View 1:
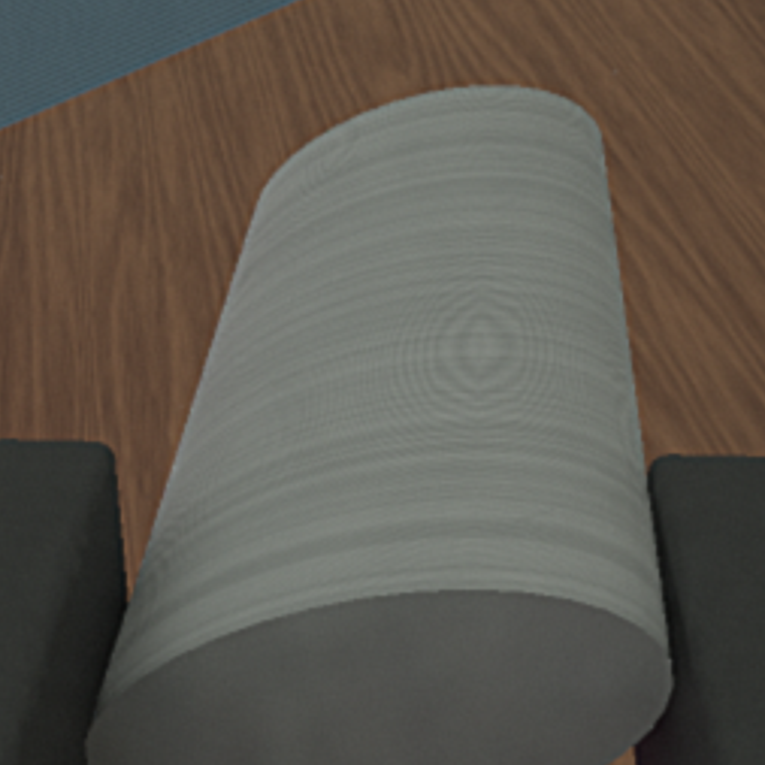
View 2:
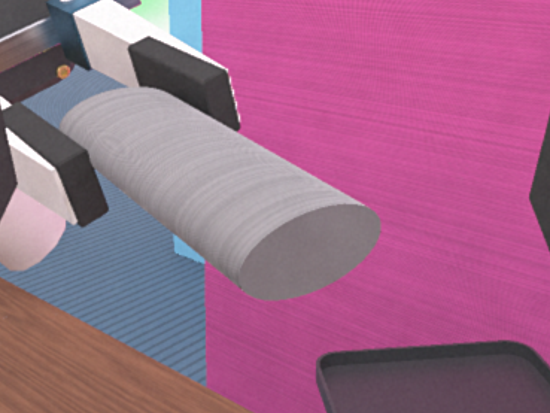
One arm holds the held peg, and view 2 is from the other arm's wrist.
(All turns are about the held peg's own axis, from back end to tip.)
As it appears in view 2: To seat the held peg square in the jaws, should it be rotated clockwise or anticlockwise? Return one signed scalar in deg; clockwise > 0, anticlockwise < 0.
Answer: -20
